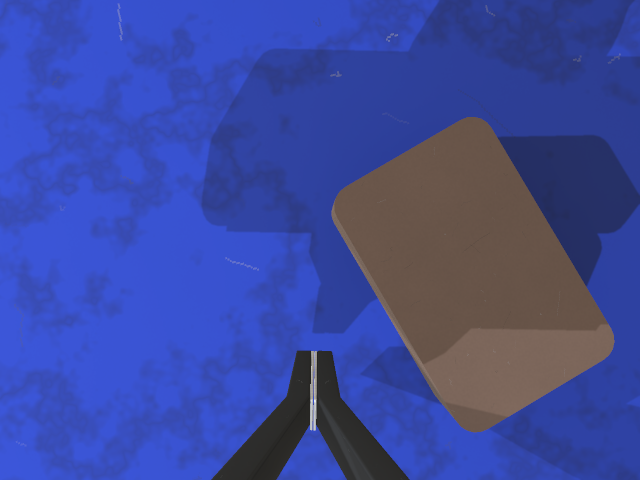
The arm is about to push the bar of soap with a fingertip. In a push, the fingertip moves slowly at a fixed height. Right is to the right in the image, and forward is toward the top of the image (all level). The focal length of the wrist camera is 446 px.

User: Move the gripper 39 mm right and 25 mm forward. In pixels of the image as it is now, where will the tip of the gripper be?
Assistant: (431, 290)

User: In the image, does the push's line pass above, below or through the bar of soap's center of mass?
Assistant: Through it

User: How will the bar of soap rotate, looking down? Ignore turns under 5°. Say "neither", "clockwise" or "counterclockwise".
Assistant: neither

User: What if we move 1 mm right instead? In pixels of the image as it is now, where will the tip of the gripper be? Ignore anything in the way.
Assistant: (318, 365)
